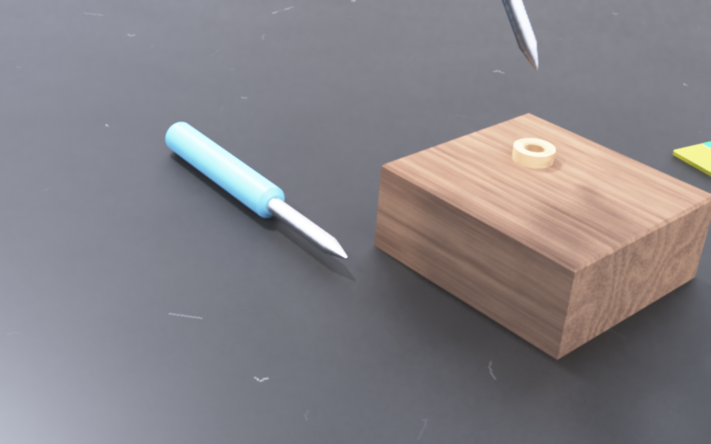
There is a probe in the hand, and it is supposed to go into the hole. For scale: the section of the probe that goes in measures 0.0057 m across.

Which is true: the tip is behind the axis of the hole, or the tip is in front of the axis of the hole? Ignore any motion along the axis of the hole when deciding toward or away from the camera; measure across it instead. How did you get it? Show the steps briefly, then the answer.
Tip at x=537, y=70, hole at x=534, y=147
Gap along the axis ≈ 25.2 mm
Pushed straight in, it lands at x=525, y=143
Its miss has a component of 2.8 px away from the viewer
Scale that way ≈ 1.29 px/mm
Offset = 2.8 / 1.29 = 2.2 mm
Answer: behind
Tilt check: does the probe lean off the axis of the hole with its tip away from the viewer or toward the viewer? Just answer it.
toward
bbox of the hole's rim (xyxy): [524, 142, 545, 151]
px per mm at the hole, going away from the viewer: 1.3
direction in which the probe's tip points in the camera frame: [0.38, 0.89, 0.25]
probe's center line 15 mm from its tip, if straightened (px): x=544, y=23
